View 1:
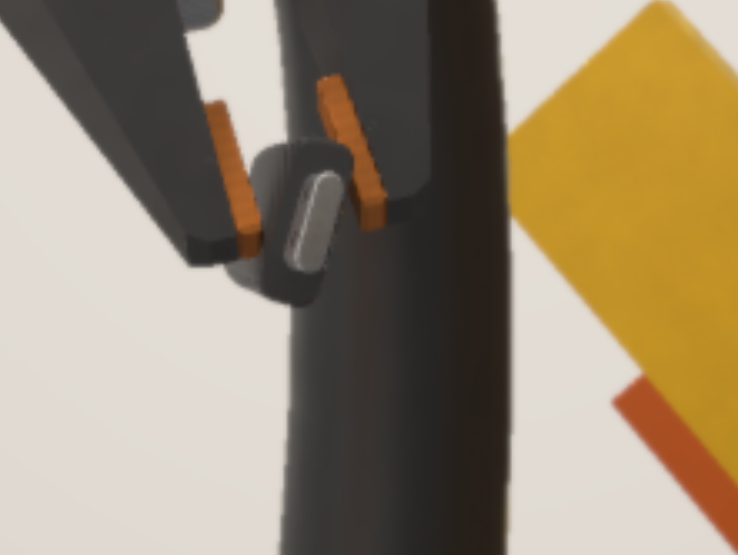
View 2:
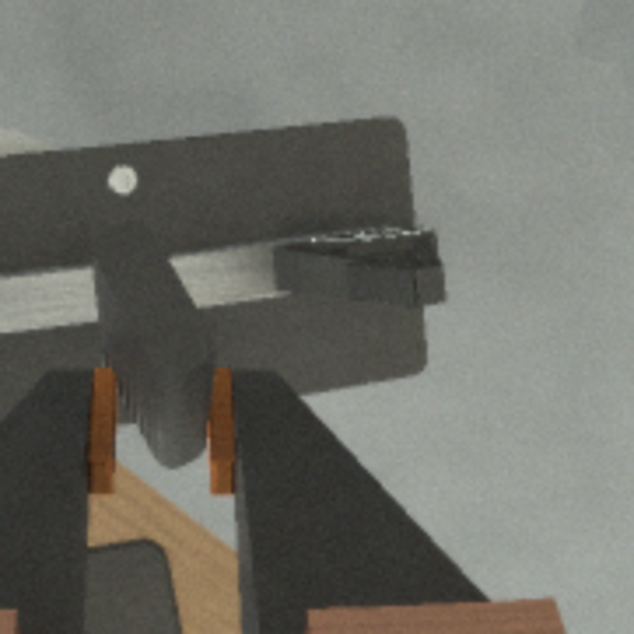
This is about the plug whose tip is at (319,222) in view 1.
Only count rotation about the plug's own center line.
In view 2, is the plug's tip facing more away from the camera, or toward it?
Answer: Away
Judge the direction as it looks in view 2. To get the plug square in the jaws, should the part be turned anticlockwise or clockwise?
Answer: Clockwise
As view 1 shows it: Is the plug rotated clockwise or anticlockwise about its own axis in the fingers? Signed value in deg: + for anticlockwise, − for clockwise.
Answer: -28
